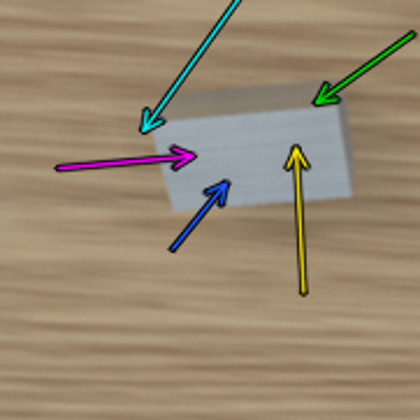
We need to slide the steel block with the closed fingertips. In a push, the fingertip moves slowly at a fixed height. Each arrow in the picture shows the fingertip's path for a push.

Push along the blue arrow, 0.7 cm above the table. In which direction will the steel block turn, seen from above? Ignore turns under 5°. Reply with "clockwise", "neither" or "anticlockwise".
clockwise
